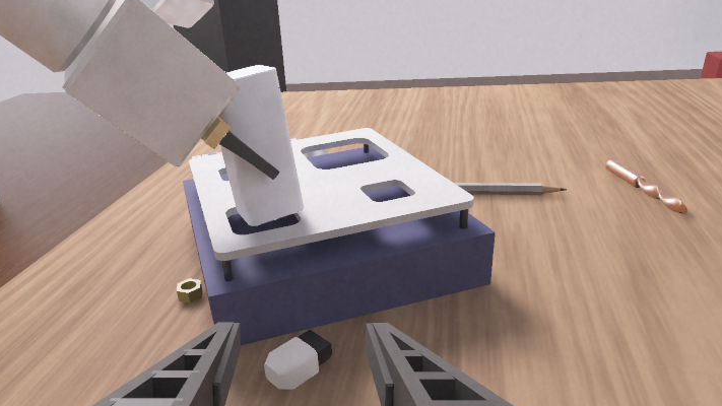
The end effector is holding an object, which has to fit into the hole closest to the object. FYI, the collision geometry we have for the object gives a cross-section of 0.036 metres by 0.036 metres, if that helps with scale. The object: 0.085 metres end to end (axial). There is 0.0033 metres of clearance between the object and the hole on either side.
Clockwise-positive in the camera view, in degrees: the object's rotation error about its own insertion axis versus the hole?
-6°
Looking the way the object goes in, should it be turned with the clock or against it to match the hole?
With it
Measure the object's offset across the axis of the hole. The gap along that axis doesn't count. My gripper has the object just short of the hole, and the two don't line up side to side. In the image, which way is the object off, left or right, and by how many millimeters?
Right, 5 mm
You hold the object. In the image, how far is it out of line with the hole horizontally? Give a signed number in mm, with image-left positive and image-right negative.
-5 mm
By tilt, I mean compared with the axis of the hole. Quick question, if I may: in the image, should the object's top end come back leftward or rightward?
It should come back 5° rightward.
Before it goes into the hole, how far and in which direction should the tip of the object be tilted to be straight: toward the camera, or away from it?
3° away from the camera
